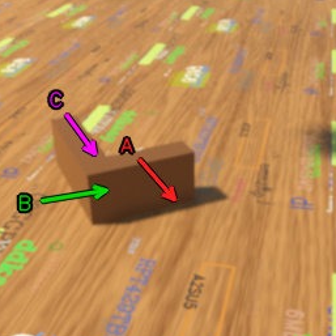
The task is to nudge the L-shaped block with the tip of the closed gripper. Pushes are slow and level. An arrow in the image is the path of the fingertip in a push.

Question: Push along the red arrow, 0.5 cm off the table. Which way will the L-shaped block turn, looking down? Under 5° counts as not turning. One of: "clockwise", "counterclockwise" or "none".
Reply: clockwise
